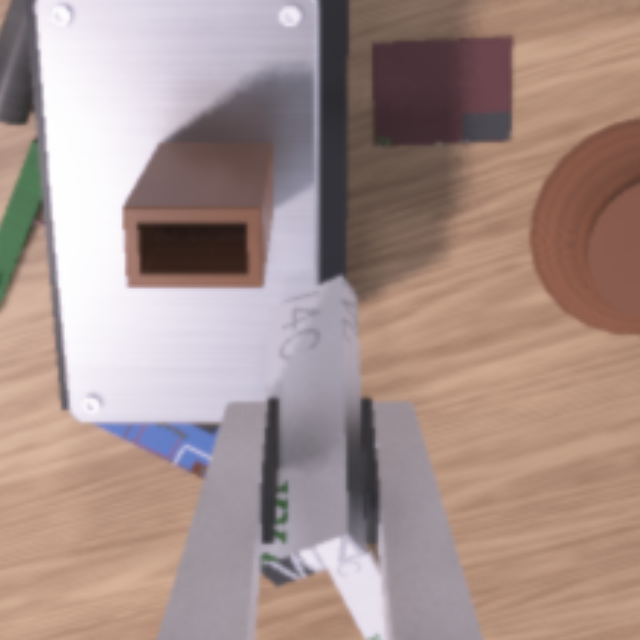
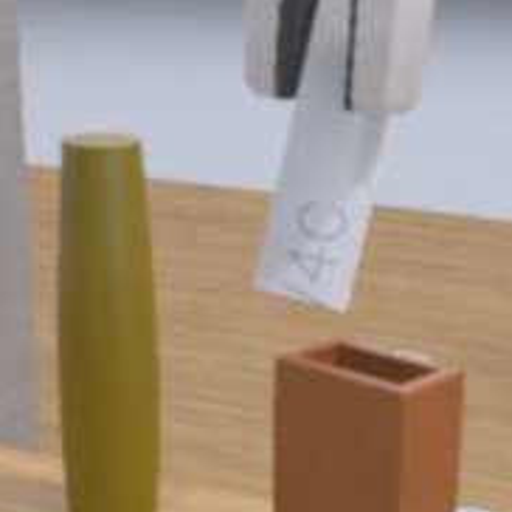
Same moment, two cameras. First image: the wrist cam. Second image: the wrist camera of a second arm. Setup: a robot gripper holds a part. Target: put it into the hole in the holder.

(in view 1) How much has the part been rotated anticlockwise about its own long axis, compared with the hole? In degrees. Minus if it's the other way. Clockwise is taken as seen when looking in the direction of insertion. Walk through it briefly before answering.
Across its tip, its midline runs from [277, 317] to [349, 284]
Matched to the hole, that would run from [270, 301] to [354, 301]
So it's rolled about 31° anticlockwise
Answer: 31
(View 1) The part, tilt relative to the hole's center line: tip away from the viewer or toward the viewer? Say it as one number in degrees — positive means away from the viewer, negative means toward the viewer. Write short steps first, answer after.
If it were straight, the part would be seen about 22° from end-on
It's seen about 41° from end-on
Its rear end leans 41 - 22 = 19° away from the viewer, so its tip points toward the viewer
Answer: -19
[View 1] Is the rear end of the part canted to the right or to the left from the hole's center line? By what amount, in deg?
right, 3°
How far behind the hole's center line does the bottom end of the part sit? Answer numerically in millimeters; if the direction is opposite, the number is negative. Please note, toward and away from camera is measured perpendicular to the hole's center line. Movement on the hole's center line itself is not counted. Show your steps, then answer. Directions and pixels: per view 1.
View 1: tip at [312, 301], hole at [193, 248]
View 2: tip at [299, 300], hole at [369, 363]
Let g be the gap along the axis, d the offset away from view 1's camera, and s the offset to the right in view 1
s ≈ 21.3 mm
In view 1 it looks 2.2 mm out along the axis: 0.34 g + 0.93 d - 0.16 s = 2.2
In view 2 it looks 9.2 mm out along the axis: 0.95 g + 0.21 d + 0.23 s = 9.2
Solving: g = 3.5 mm, d = 4.8 mm
Answer: 4.8
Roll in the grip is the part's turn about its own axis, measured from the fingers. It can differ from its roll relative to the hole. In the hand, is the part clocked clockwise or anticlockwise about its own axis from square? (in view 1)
anticlockwise
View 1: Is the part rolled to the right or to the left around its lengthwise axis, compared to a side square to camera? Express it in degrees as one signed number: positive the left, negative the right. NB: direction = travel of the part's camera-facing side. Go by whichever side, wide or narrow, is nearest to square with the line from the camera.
32
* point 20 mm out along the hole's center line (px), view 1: [179, 291]
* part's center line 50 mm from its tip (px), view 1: [311, 548]
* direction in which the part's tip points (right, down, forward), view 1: [0.00, -0.64, 0.77]
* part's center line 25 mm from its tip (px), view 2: [338, 137]
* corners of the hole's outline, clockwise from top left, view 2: [298, 356], [339, 342], [440, 370], [400, 385]
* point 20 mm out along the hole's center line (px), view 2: [374, 224]
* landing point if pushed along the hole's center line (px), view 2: [299, 322]
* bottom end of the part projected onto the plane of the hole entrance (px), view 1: [312, 293]
